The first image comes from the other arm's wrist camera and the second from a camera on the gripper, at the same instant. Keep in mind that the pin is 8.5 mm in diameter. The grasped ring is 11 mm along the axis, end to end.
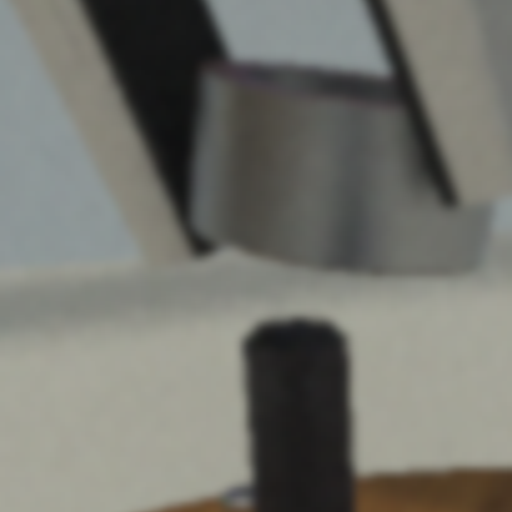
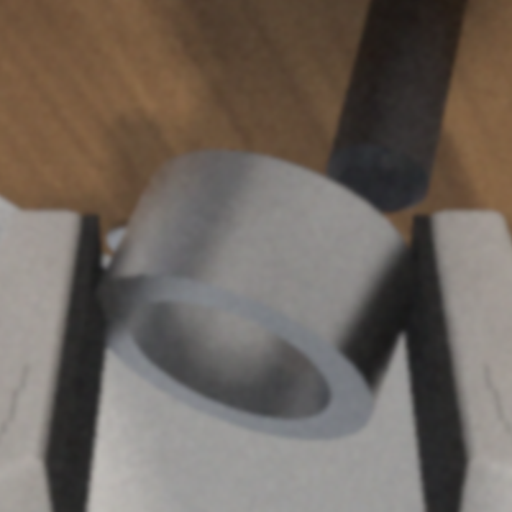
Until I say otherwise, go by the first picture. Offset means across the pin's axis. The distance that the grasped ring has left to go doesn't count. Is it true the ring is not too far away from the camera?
Yes
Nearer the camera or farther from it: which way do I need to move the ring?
Farther from it.
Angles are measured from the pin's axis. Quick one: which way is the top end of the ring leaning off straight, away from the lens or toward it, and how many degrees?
Toward the lens, 2.3°
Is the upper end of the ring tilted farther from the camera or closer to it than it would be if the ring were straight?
closer
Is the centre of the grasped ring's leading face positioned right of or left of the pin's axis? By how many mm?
right, 3.9 mm
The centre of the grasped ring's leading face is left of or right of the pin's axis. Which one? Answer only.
right
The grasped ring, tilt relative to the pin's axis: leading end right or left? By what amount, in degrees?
left, 8.0°
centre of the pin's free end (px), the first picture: [294, 325]
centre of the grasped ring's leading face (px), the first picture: [341, 241]
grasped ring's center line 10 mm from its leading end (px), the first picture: [353, 105]
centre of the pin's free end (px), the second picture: [374, 190]
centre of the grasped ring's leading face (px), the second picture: [281, 239]
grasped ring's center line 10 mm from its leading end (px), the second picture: [235, 347]
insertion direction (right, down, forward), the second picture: [0.23, -0.80, 0.55]
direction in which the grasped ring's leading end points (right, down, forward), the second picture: [0.35, -0.81, 0.47]
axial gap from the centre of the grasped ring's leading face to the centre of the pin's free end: 7.1 mm
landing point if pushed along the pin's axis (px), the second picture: [301, 168]
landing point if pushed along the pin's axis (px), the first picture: [345, 335]
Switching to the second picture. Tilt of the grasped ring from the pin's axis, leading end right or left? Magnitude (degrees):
right, 7.1°
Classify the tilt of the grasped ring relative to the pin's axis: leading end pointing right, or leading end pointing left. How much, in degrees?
right, 7.1°
